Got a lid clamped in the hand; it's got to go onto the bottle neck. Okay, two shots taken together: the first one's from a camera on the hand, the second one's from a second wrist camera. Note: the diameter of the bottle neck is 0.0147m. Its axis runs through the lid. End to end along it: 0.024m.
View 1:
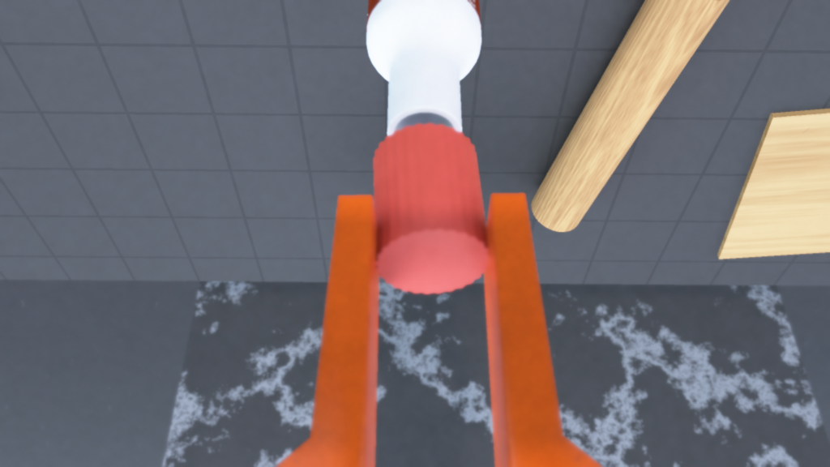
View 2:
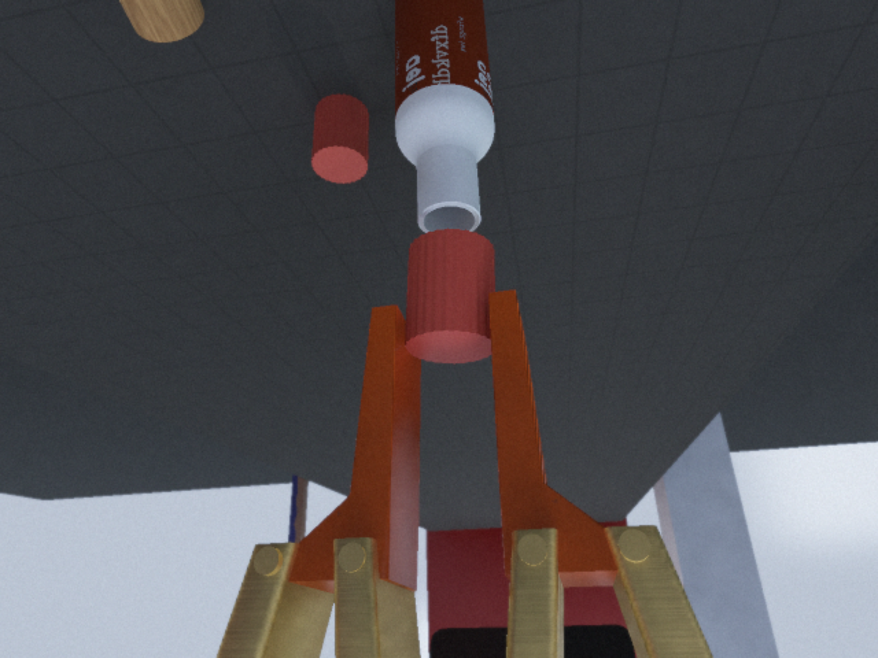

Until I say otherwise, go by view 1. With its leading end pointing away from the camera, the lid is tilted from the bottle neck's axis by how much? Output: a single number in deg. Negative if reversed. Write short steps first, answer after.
If it were straight, the lid would be seen about 49° from end-on
It's seen about 48° from end-on
Its rear end leans 49 - 48 = 1° toward the camera, so its leading end points away from the camera
=> 1
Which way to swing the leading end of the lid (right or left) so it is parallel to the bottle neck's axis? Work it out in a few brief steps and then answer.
Leading end at [424, 160]
20 mm back along its center line: [431, 245]
If it were straight, that would be at [425, 246]
The difference has a component of 6.2 px right
At about 5.77 px/mm, that's 6.2 / 5.77 = 1.1 mm
Its rear end leans asin(1.1 / 20) = 3° that way, so its leading end points left
=> right
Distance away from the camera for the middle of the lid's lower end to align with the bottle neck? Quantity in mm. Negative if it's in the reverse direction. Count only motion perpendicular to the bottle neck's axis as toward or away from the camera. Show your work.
View 1: leading end at [424, 160], bottle neck at [424, 134]
View 2: leading end at [451, 251], bottle neck at [449, 221]
Let g be the gap along the axis, d the offset away from view 1's camera, and s the offset to the right in view 1
s ≈ 0.0 mm
In view 1 it looks 4.9 mm out along the axis: 0.73 g + 0.69 d = 4.9
In view 2 it looks 6.8 mm out along the axis: 0.82 g - 0.56 d + 0.1 s = 6.8
Solving: g = 7.6 mm, d = -1.0 mm
=> 1.0
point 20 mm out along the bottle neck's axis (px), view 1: [425, 215]
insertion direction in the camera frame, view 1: [0.00, -0.81, 0.58]
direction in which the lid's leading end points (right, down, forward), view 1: [-0.05, -0.80, 0.59]
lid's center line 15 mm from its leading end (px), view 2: [450, 311]
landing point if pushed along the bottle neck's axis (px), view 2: [450, 224]
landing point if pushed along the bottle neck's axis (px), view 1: [424, 130]
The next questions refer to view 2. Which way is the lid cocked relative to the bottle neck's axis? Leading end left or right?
right
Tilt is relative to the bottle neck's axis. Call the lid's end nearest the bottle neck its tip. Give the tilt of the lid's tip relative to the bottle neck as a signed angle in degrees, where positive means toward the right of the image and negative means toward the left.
+3°
